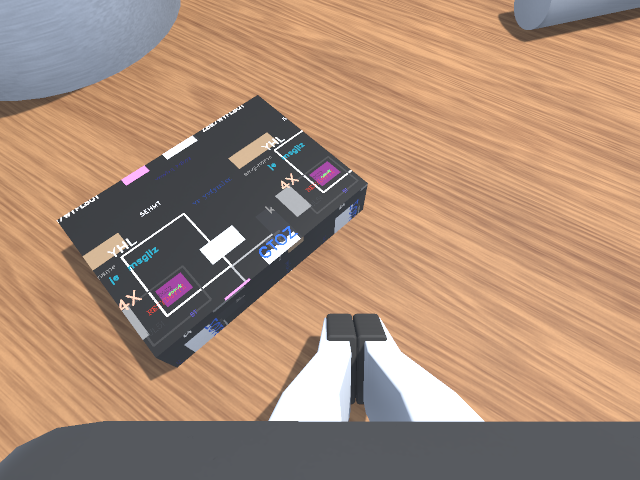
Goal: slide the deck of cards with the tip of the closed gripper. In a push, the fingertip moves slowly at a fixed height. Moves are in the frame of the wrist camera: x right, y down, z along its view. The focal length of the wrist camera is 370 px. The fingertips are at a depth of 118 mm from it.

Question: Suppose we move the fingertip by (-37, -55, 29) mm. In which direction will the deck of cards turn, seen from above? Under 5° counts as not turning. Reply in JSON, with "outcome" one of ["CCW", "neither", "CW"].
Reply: {"outcome": "CCW"}
